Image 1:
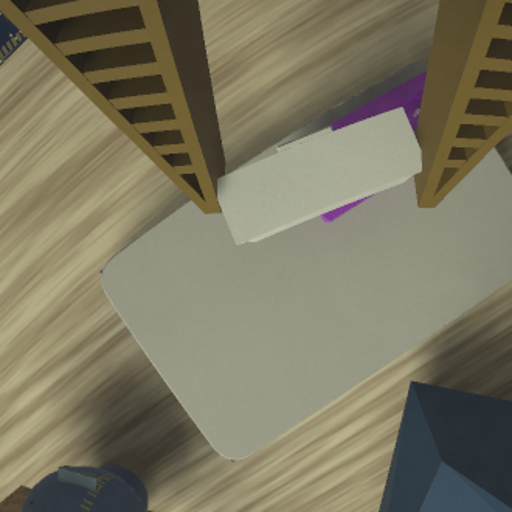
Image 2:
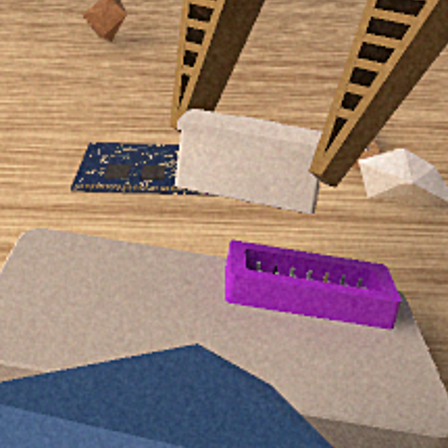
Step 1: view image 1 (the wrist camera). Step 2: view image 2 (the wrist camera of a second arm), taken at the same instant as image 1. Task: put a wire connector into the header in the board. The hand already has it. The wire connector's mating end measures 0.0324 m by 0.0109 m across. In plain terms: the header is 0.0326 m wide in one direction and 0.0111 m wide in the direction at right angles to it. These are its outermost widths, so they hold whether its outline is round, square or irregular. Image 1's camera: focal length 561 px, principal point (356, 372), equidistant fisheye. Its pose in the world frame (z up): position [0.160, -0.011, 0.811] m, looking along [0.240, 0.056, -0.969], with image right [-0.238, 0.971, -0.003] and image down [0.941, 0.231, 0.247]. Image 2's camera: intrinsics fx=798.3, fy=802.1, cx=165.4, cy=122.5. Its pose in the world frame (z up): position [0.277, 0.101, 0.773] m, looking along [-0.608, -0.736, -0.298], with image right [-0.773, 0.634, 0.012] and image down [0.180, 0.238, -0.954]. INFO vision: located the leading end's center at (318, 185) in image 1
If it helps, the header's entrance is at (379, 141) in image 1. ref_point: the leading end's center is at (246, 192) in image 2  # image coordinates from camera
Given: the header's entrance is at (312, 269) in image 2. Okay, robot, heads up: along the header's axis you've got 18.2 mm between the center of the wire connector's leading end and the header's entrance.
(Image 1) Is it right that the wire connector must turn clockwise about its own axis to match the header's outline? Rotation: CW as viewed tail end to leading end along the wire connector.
No

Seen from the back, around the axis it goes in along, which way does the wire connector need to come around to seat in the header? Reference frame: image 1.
Counterclockwise

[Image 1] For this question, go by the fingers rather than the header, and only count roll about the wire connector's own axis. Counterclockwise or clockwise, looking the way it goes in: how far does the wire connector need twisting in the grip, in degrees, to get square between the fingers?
clockwise, 20.9 degrees

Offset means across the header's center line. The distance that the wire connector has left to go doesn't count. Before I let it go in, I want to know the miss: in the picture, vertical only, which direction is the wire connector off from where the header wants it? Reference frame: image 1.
Down

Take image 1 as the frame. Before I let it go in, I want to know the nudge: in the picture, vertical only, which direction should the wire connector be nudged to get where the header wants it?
Up
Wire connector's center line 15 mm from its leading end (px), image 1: (319, 173)
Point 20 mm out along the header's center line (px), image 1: (395, 118)
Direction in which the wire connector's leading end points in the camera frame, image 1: [-0.08, -0.20, 0.98]
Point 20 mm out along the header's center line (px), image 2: (328, 193)
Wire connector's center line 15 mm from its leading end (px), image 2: (255, 131)
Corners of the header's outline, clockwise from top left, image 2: (245, 248), (374, 269), (383, 291), (246, 269)
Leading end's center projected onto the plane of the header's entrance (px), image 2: (233, 262)
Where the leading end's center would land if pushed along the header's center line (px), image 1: (315, 197)

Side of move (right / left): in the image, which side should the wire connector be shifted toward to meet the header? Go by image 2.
Right

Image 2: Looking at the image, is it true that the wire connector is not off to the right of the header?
Yes
